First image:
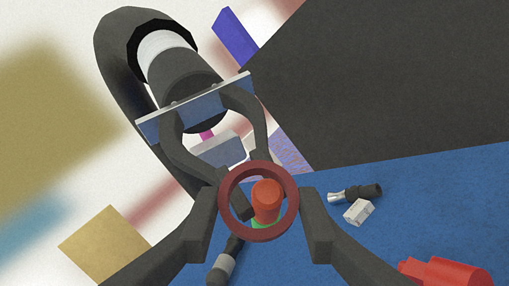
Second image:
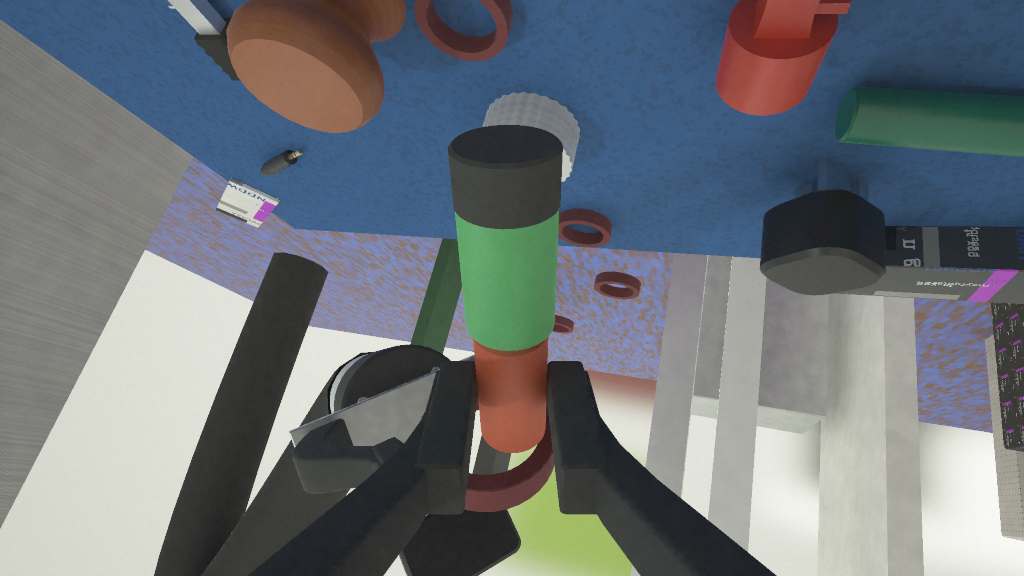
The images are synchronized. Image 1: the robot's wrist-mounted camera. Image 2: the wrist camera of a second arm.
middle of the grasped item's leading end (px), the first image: [258, 202]
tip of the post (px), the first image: [267, 192]
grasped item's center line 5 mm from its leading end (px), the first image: [258, 198]
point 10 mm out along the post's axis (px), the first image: [268, 184]
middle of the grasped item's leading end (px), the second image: [487, 427]
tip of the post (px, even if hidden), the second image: [513, 431]
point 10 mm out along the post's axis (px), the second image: [514, 456]
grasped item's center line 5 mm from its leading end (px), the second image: [488, 440]
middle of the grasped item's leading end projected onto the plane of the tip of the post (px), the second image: [487, 423]
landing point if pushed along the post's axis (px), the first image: [258, 203]
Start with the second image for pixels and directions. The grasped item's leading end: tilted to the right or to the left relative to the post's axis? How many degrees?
0°
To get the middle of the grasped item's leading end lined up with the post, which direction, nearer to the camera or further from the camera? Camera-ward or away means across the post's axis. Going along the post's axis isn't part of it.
nearer
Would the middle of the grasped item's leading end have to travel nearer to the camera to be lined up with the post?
yes
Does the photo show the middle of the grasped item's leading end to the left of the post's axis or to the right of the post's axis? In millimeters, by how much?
6.3 mm left
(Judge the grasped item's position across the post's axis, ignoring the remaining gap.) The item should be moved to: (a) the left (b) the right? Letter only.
b
